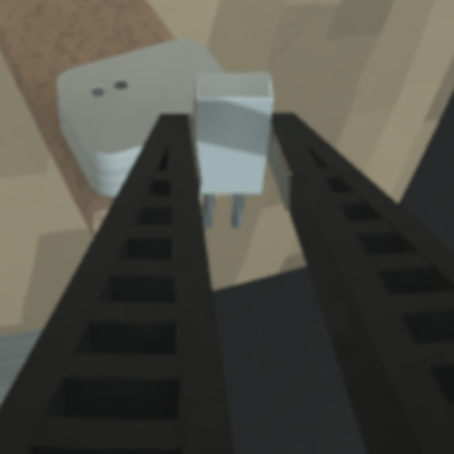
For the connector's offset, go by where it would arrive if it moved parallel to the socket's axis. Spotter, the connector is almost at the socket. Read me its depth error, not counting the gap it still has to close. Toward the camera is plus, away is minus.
+36 mm
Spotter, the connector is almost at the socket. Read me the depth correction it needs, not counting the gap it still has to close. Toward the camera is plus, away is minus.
-36 mm
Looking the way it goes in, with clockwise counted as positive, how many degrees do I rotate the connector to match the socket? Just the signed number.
-25
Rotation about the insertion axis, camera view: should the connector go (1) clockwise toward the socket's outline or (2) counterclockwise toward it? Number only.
2
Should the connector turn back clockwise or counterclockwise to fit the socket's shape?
counterclockwise
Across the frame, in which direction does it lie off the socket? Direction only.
right
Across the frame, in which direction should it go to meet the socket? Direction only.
left
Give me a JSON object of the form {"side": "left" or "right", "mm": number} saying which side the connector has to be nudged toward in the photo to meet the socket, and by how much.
{"side": "left", "mm": 21}
